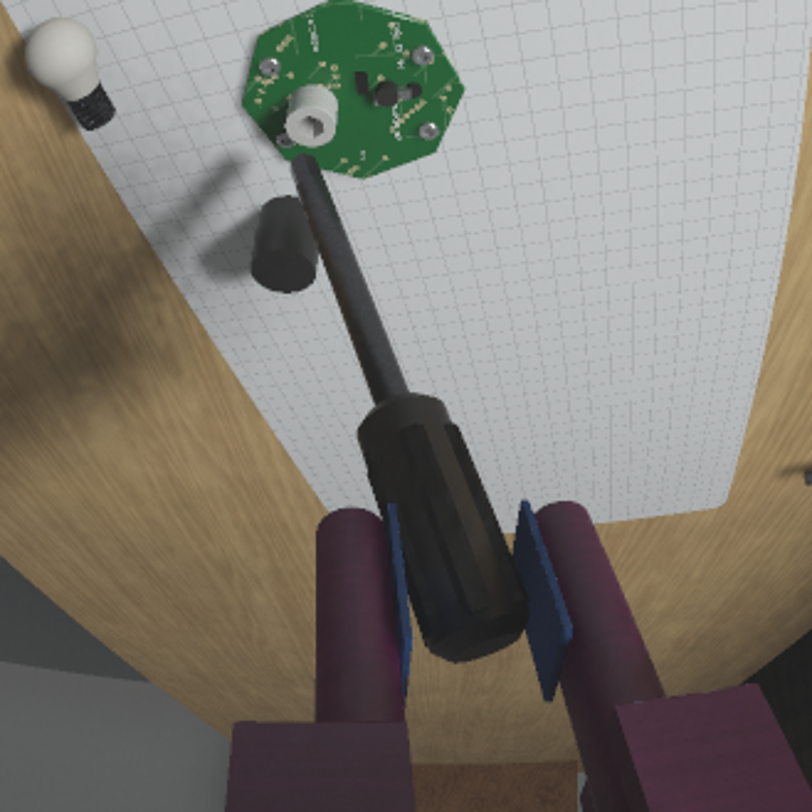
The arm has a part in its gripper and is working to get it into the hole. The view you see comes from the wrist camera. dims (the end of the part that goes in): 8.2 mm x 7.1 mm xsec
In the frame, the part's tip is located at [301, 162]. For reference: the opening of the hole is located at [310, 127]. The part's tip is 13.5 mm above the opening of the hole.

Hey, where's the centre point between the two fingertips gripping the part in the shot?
[454, 538]
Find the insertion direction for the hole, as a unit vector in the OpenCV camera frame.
[0.08, -0.76, 0.65]
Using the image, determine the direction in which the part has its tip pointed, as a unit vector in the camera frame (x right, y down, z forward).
[-0.26, -0.73, 0.63]
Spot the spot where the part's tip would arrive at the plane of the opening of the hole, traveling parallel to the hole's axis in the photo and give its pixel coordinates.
[306, 132]
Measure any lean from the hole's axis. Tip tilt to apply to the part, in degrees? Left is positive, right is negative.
-19°
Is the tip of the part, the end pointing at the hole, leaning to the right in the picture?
No
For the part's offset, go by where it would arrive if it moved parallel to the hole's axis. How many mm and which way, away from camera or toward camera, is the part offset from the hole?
2.0 mm away from the camera.
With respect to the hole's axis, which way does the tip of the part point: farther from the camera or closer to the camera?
farther
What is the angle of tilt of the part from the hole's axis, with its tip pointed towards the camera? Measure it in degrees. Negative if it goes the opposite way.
-3
